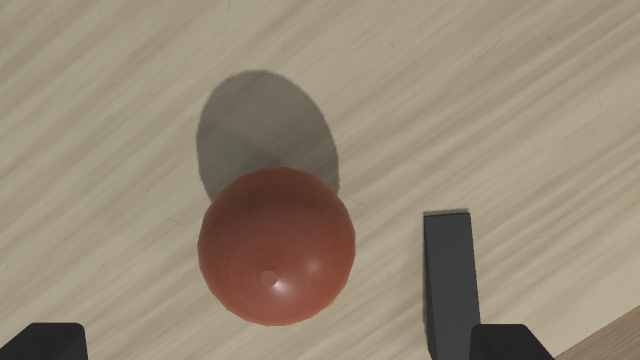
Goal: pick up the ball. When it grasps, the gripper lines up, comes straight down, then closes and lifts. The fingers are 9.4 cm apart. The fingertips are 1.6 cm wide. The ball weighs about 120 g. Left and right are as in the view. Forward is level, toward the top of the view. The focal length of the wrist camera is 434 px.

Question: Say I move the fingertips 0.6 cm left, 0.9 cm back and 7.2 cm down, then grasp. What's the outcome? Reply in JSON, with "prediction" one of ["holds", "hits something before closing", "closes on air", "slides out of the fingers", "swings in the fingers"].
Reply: {"prediction": "slides out of the fingers"}

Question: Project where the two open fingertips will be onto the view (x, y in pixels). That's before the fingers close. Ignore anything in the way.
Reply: (166, 265) and (393, 266)

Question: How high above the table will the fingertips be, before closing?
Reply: 6.3 cm
